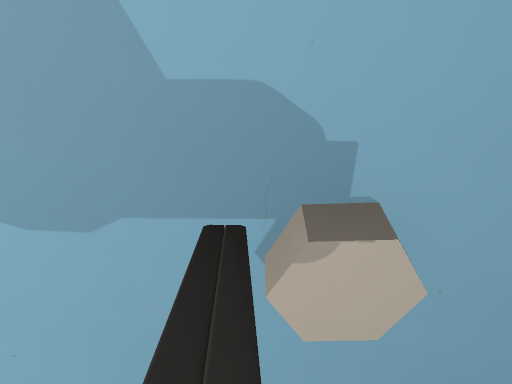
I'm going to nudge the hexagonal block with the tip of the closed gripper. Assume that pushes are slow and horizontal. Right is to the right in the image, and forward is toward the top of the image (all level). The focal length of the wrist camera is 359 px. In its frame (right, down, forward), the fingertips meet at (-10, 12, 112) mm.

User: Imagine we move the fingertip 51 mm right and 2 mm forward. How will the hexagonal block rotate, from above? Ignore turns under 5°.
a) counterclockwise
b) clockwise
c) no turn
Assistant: b
